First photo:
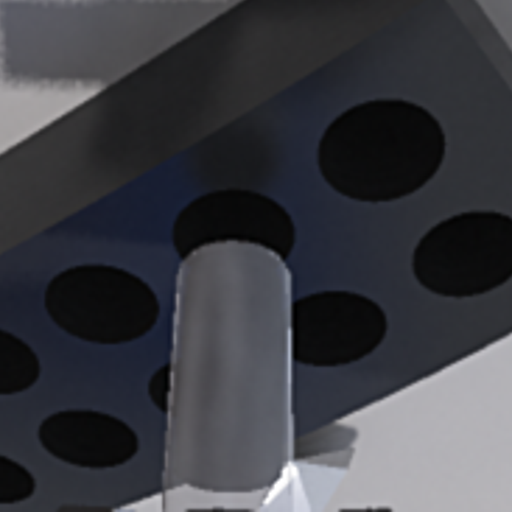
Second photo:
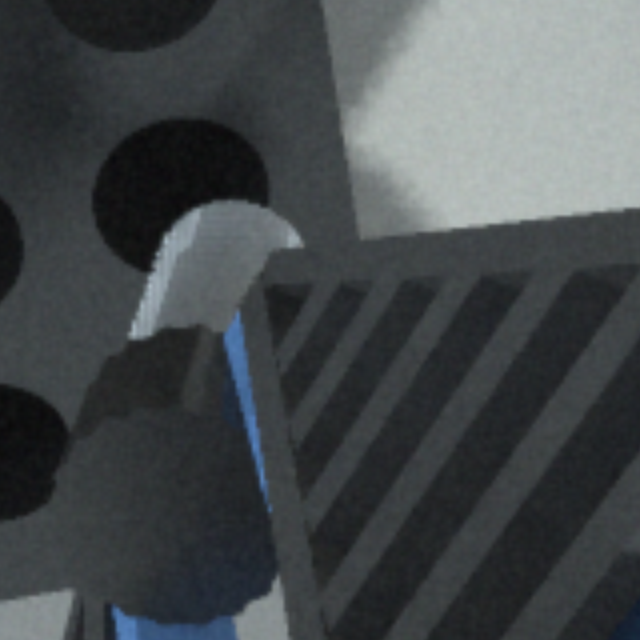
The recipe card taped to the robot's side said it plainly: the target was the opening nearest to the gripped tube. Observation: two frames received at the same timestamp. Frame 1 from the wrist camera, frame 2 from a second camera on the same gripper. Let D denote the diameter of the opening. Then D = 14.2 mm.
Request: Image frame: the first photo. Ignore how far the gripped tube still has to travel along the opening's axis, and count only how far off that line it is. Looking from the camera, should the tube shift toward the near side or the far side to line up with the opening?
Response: Far side
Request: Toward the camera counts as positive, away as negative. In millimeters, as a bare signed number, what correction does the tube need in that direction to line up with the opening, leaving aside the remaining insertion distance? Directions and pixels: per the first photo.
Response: -3.6
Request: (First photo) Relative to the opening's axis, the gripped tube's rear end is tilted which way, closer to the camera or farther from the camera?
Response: Farther
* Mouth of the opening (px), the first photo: (233, 236)
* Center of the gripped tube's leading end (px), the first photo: (233, 269)
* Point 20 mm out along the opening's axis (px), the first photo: (233, 364)
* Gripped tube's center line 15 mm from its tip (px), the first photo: (230, 393)
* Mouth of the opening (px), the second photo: (180, 199)
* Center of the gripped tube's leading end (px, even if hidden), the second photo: (233, 268)
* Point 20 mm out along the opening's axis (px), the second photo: (203, 314)
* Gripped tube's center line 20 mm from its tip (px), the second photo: (208, 368)
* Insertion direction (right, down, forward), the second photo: [0.08, -0.50, 0.86]
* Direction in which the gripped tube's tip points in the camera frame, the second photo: [0.27, -0.40, 0.88]
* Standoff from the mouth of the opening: 9.6 mm
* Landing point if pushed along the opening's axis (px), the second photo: (220, 216)
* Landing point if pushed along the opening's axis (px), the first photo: (234, 212)
